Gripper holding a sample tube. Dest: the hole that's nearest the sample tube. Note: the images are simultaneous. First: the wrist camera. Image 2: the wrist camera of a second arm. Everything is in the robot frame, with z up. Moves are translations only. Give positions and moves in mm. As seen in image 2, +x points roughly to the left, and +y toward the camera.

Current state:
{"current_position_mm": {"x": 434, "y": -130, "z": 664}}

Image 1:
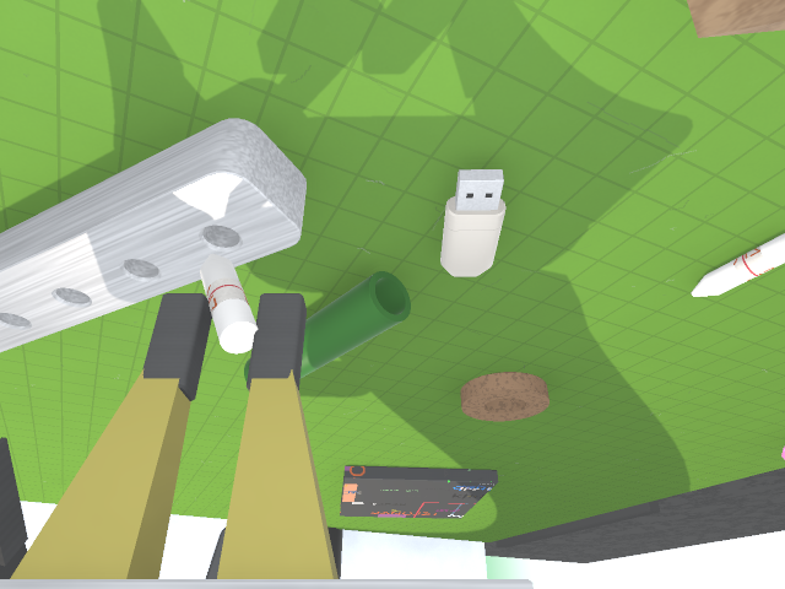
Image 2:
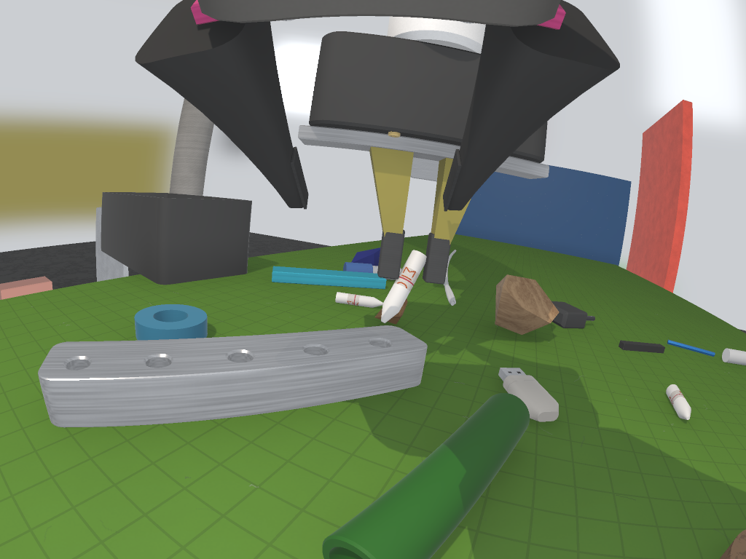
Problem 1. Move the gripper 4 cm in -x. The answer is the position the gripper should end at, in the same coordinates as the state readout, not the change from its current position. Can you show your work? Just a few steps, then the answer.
Now at {"x": 434, "y": -130, "z": 664}
Move by {"x": -40, "y": 0, "z": 0}
x: 434 - 40 = 394
y: -130 + 0 = -130
z: 664 + 0 = 664
=> {"x": 394, "y": -130, "z": 664}
